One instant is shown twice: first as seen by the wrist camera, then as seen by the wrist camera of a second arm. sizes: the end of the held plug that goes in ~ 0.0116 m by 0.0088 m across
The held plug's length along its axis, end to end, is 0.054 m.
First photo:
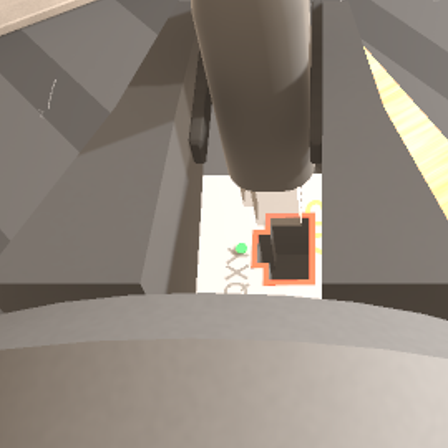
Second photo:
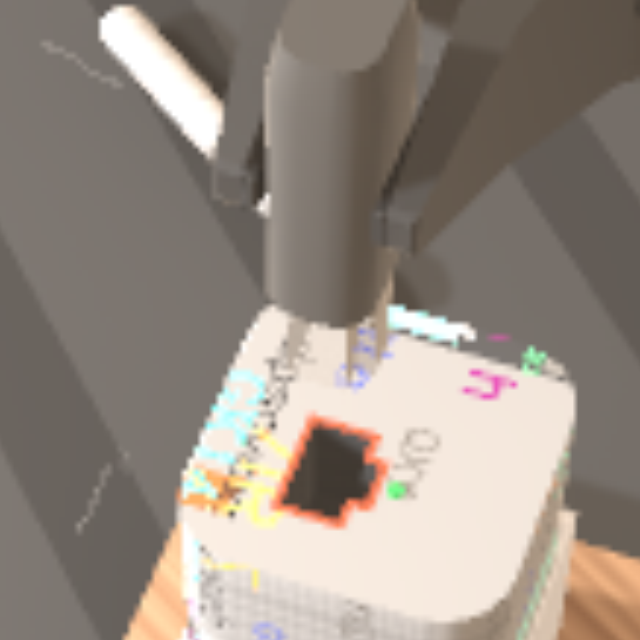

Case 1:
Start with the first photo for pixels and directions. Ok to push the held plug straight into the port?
Not yet. Move the held plug 1.9 mm away from the viewer. Then push it straight in.
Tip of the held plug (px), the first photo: (280, 192)
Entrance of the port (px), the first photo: (289, 248)
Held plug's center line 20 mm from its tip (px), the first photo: (270, 118)
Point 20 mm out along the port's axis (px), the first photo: (283, 191)
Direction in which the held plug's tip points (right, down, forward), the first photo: [0.03, 0.63, 0.78]
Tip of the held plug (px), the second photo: (335, 344)
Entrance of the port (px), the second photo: (326, 471)
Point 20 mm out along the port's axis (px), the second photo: (327, 372)
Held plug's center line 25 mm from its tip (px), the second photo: (339, 202)
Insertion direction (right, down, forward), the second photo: [-0.06, 0.52, 0.85]
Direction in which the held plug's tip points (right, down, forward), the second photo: [-0.07, 0.52, 0.85]
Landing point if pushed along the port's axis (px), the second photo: (333, 458)
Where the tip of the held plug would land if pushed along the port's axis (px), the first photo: (288, 258)
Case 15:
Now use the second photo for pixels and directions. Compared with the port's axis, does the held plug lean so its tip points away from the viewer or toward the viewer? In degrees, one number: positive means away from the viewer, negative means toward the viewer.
0
